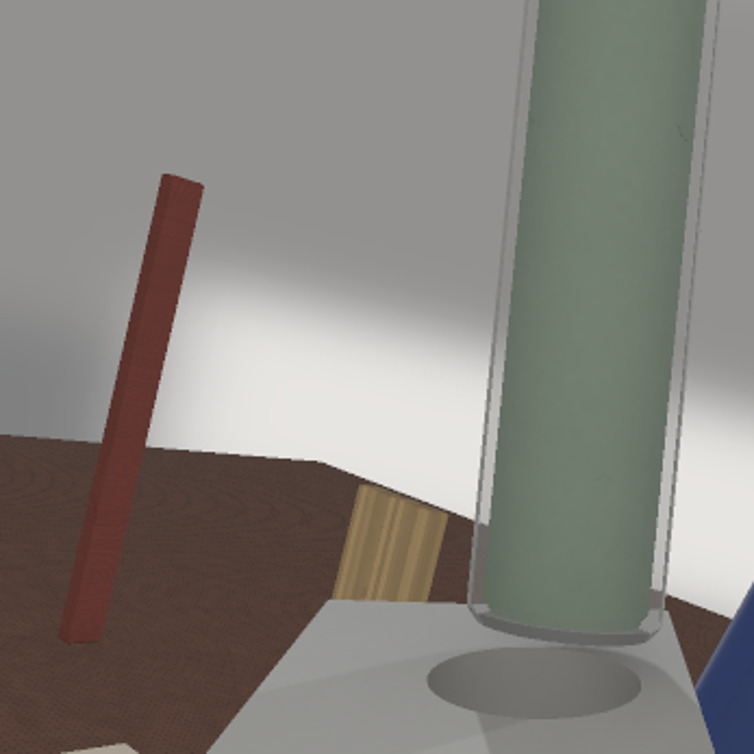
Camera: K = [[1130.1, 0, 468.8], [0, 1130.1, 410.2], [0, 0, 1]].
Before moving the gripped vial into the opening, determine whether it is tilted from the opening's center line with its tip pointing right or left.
left
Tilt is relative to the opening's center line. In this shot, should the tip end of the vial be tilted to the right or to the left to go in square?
It should be tilted to the right.
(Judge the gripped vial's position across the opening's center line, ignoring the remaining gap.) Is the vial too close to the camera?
No.
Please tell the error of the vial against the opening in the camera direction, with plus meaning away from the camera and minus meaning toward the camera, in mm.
+4.3 mm
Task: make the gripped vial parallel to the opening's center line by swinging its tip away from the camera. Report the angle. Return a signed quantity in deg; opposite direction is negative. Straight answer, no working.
6
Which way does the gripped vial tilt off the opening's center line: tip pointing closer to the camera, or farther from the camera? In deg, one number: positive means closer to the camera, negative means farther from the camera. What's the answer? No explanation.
6
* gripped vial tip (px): (562, 626)
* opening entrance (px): (533, 679)
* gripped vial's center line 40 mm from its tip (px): (612, 101)
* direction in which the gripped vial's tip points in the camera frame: [-0.10, 1.00, -0.01]
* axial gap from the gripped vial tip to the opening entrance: 0.28 cm
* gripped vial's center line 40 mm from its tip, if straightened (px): (572, 86)
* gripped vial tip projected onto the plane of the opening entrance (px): (562, 661)
